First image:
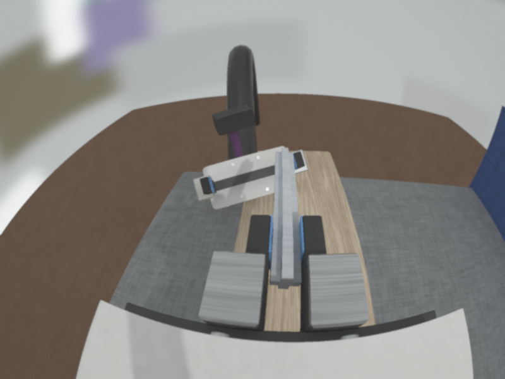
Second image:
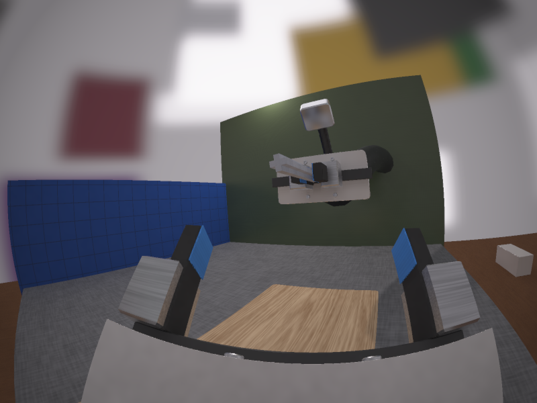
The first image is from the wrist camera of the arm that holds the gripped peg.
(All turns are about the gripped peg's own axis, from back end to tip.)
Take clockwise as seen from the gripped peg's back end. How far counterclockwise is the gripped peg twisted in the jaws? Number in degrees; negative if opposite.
-6
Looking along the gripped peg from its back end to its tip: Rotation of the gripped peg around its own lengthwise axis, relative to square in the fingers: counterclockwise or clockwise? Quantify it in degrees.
clockwise, 6°
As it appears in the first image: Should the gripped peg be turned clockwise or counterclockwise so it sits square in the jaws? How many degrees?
counterclockwise, 6°
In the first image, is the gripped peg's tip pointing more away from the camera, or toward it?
away
